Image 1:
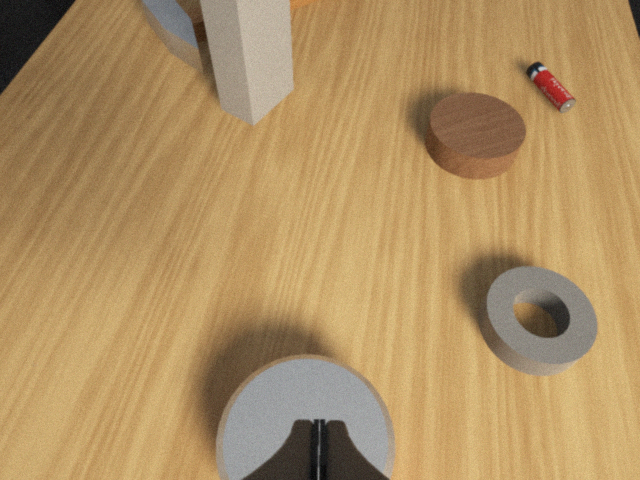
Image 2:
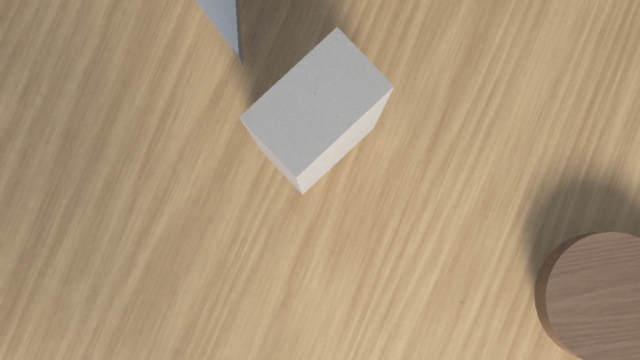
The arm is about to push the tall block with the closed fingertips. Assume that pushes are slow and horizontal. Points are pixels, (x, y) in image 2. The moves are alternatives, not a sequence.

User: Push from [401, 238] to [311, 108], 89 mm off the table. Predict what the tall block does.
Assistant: It starts to tip over.

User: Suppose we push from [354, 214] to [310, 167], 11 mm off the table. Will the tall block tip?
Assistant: No.

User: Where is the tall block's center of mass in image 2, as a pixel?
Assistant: [317, 123]
